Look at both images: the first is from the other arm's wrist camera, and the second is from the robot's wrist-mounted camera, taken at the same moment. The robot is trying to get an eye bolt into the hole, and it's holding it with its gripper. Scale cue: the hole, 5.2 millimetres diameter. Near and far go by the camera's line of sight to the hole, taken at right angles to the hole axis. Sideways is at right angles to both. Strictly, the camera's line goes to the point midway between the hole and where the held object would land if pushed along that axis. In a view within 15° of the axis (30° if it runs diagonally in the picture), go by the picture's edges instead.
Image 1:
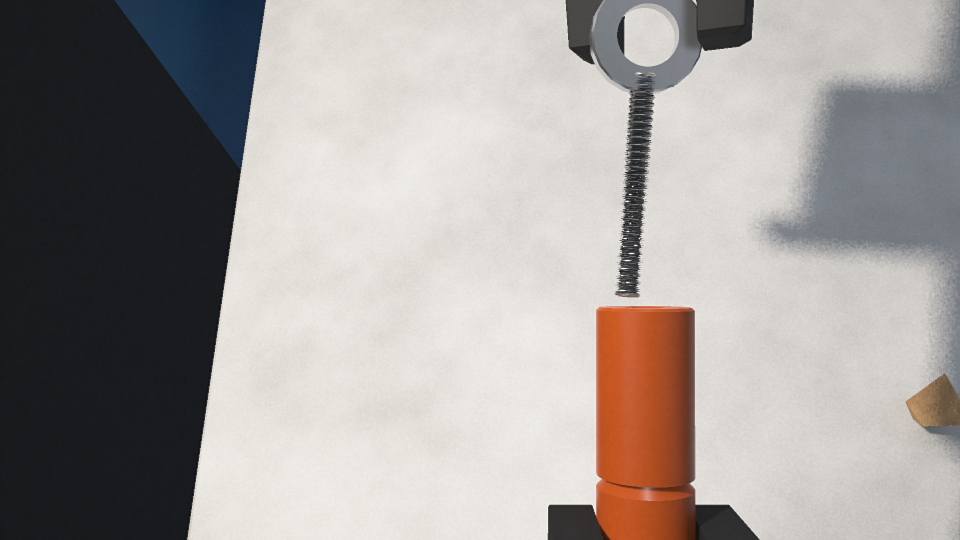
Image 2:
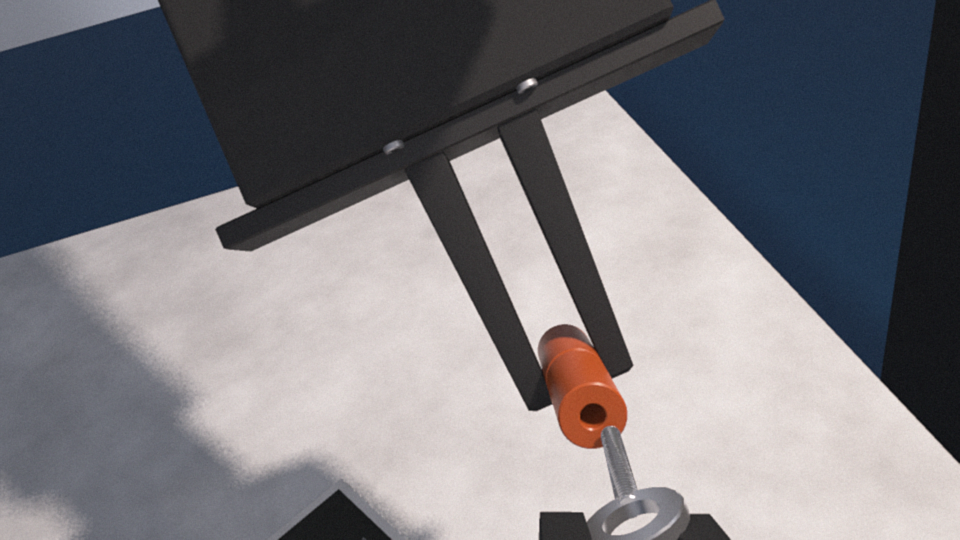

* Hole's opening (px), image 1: [644, 307]
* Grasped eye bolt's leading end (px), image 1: [627, 296]
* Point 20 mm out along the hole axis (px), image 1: [644, 168]
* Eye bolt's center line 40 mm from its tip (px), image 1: [647, 25]
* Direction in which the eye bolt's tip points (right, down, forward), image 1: [-0.06, 1.00, 0.05]
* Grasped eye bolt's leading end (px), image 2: [610, 434]
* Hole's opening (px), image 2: [592, 416]
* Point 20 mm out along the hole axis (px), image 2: [610, 457]
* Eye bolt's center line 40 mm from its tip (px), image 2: [635, 529]
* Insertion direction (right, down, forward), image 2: [-0.01, -0.17, 0.99]
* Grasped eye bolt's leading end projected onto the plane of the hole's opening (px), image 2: [609, 432]
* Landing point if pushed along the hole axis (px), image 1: [627, 306]
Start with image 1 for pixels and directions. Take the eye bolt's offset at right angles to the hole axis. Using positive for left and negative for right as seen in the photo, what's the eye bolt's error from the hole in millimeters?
+2.5 mm
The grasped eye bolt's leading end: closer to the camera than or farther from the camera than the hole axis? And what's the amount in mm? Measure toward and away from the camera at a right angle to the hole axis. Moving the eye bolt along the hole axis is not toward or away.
Farther, 3.9 mm
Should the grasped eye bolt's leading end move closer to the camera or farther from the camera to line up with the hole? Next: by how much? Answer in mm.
Closer, 3.9 mm
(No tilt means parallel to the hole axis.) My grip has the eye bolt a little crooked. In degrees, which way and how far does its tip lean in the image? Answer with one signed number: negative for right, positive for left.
4°
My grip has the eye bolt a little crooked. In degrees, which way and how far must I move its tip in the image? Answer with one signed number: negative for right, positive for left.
-4°
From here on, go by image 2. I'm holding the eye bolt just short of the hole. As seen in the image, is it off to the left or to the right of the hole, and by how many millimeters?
To the right, 1.7 mm
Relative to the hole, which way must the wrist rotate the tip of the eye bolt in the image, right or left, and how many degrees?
Left, 4 degrees
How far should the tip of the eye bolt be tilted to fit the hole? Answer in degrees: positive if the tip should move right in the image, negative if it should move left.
-4°
